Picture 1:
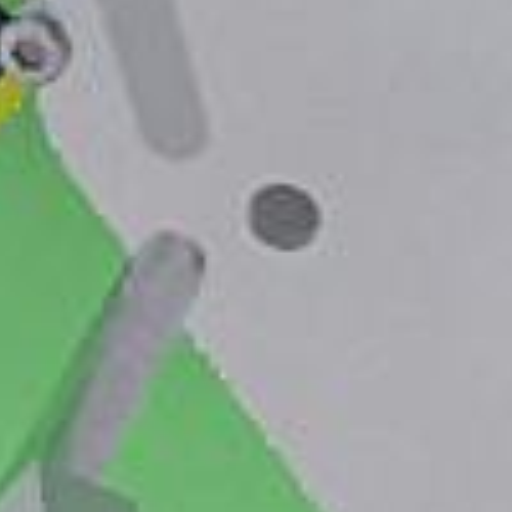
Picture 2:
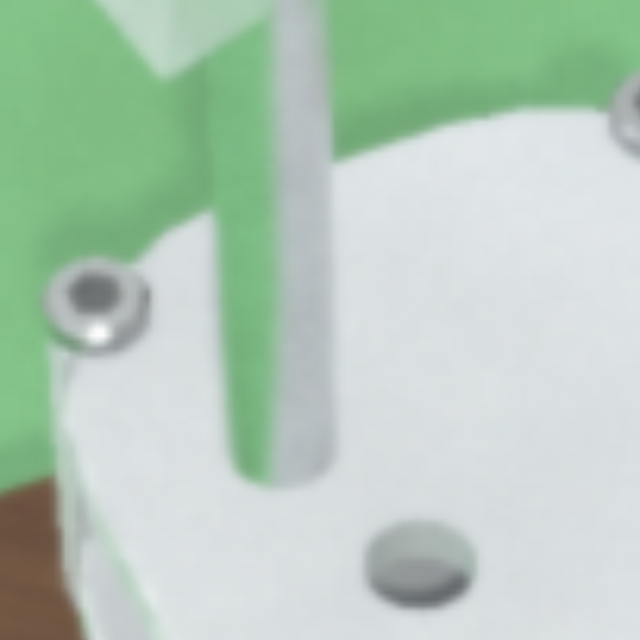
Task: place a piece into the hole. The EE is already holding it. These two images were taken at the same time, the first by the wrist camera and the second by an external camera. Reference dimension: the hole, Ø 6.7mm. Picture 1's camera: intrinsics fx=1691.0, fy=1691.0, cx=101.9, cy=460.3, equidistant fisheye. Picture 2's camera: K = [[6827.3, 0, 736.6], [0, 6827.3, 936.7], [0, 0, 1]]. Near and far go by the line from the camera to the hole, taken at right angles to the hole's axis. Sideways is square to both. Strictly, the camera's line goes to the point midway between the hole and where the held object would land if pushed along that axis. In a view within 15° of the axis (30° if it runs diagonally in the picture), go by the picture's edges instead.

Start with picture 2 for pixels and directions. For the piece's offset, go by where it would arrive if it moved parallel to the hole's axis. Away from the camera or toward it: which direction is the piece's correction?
Toward the camera.

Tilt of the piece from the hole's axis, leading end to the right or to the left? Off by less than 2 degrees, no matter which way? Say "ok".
ok
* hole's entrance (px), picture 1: (283, 217)
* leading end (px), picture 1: (170, 264)
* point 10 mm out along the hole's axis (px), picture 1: (259, 270)
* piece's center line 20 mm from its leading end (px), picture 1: (102, 387)
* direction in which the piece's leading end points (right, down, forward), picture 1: [0.29, -0.56, 0.77]
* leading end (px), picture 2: (281, 444)
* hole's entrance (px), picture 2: (420, 564)
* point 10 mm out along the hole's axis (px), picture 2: (419, 455)
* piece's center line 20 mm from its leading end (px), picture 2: (273, 212)
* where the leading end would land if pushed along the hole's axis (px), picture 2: (284, 551)
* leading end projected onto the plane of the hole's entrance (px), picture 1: (198, 213)
